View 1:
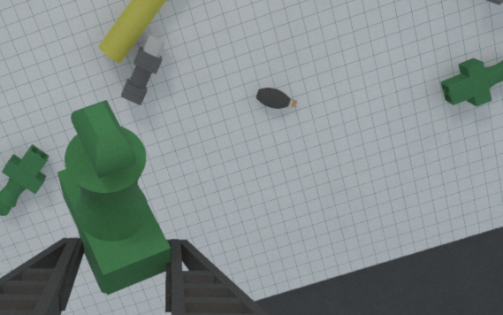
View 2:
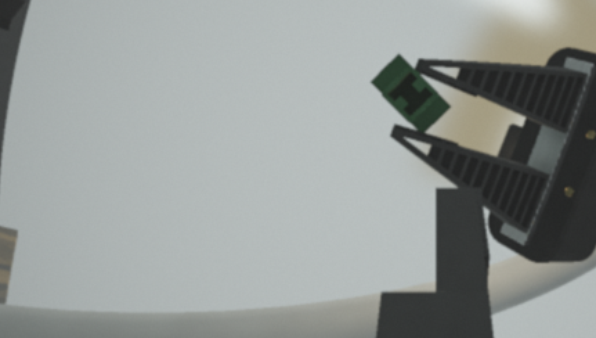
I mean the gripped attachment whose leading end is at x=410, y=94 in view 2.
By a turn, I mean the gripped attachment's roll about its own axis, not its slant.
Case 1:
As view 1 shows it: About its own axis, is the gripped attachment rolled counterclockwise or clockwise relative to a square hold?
counterclockwise

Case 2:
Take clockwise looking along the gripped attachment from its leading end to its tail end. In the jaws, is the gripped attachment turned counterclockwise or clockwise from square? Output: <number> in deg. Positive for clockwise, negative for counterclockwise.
25

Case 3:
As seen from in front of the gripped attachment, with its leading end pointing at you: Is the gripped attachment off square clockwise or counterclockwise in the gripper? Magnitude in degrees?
25 deg clockwise

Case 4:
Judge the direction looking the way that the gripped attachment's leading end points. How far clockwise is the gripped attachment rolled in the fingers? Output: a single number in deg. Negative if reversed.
-25
